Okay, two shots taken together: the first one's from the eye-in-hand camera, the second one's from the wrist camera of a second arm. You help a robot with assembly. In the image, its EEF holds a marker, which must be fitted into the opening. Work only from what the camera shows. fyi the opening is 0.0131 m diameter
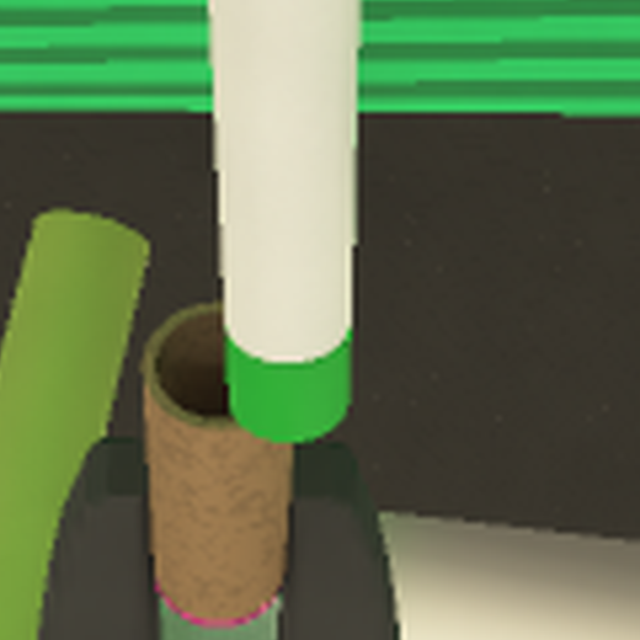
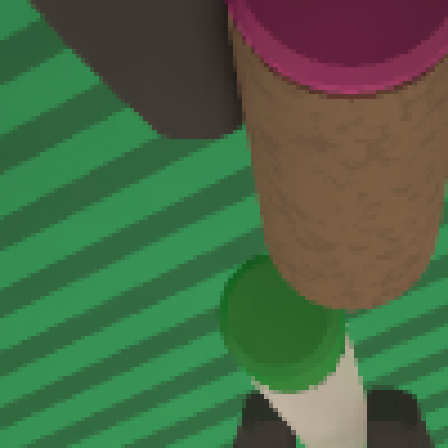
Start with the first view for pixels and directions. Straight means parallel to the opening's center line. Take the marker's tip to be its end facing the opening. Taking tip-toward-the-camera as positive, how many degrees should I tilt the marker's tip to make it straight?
-7 degrees
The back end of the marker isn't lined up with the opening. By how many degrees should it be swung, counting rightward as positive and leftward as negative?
+3°
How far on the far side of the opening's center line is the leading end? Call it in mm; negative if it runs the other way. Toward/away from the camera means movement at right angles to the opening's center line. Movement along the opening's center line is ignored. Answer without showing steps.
-7
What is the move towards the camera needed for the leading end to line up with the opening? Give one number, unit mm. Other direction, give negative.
-7
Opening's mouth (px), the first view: [220, 364]
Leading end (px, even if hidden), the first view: [288, 403]
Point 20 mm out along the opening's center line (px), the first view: [221, 237]
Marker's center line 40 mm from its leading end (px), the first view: [285, 70]
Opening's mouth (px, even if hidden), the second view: [350, 222]
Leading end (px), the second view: [278, 313]
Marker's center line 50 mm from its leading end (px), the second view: [315, 385]
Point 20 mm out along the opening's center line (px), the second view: [350, 295]
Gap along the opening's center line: 4 mm
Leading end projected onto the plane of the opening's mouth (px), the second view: [276, 300]
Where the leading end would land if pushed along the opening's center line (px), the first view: [287, 424]
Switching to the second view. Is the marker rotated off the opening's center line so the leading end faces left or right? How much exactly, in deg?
Left, 3 deg
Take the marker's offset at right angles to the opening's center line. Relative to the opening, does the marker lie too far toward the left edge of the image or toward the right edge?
It lies too far toward the left edge.
